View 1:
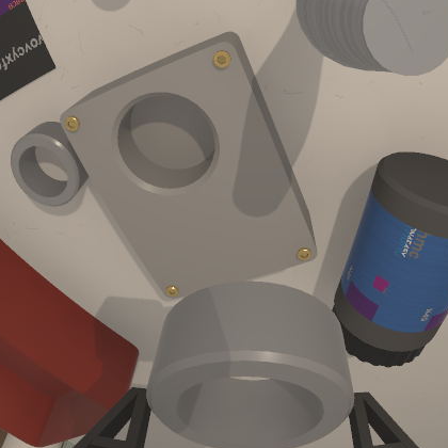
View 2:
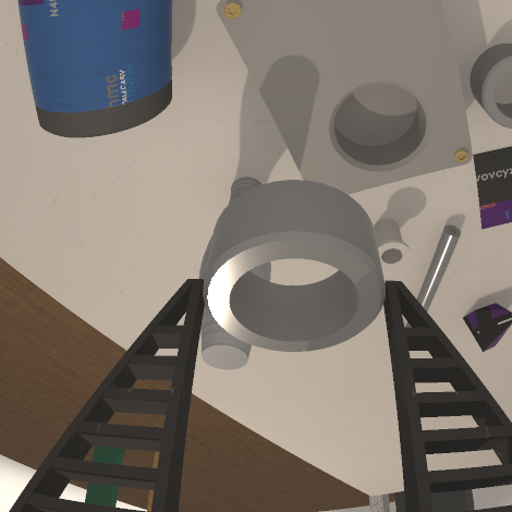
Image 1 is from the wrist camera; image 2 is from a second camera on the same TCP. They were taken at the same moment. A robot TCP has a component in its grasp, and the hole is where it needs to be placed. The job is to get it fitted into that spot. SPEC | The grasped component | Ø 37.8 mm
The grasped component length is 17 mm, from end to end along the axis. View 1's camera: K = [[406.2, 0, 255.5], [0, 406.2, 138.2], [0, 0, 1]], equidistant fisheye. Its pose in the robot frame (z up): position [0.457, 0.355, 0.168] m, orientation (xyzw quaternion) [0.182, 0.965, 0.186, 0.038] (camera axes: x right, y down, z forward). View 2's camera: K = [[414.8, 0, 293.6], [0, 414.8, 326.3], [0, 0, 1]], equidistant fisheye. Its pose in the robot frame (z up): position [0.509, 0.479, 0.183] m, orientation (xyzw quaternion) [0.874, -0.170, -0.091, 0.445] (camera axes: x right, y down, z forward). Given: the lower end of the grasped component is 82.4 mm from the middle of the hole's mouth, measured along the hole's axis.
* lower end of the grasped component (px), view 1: (251, 345)
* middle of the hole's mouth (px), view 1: (163, 146)
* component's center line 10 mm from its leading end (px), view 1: (250, 384)
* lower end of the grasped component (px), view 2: (294, 247)
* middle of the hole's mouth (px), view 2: (381, 128)
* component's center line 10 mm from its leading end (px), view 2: (294, 279)
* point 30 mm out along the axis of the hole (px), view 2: (394, 167)
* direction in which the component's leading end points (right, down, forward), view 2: [0.00, -0.81, 0.59]
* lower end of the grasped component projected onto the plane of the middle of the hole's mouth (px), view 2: (295, 104)
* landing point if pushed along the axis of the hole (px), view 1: (255, 171)
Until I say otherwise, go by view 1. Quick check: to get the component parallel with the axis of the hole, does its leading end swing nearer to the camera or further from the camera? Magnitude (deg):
0°
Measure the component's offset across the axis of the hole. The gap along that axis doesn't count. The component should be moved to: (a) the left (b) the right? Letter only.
a
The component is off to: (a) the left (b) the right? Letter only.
b
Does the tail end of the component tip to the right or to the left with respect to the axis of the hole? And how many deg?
1° left
